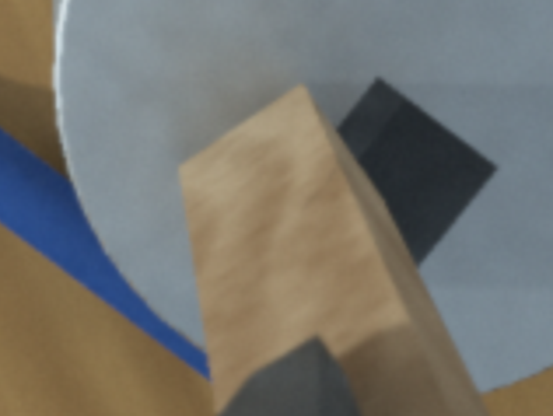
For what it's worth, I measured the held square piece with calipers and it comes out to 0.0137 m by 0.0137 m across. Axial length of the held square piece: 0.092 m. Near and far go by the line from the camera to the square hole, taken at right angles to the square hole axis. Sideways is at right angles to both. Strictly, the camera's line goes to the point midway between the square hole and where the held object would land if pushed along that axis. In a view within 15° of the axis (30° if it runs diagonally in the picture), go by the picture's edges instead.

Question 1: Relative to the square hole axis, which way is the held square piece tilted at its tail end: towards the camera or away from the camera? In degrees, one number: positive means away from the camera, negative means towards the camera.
-1
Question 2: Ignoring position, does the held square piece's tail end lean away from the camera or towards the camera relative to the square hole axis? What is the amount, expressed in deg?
Towards, 1°
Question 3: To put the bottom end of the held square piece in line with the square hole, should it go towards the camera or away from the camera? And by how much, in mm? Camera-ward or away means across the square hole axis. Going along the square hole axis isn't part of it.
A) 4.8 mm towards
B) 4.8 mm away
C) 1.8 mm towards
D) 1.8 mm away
B
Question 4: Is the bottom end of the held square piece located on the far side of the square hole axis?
No
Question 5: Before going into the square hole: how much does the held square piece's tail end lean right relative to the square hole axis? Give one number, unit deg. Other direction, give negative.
-1
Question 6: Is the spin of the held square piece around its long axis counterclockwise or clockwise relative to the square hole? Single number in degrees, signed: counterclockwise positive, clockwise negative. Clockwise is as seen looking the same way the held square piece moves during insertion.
-18
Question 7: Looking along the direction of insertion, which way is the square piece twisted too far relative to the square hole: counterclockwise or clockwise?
clockwise
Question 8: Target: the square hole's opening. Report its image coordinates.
(390, 183)
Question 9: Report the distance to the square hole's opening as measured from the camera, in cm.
19.5 cm
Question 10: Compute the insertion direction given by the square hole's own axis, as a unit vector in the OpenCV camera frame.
[-0.10, -0.30, 0.95]
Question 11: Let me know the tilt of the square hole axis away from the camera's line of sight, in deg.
18°
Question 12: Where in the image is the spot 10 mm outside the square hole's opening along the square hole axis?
(407, 213)
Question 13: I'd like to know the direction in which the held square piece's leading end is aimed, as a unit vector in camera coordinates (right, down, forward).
[-0.08, -0.30, 0.95]
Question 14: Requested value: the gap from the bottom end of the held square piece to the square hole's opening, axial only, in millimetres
0.4 mm
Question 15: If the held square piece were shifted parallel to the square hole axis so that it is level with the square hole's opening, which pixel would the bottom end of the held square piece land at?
(281, 183)
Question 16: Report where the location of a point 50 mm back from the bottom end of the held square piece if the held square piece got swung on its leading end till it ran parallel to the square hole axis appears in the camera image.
(358, 371)
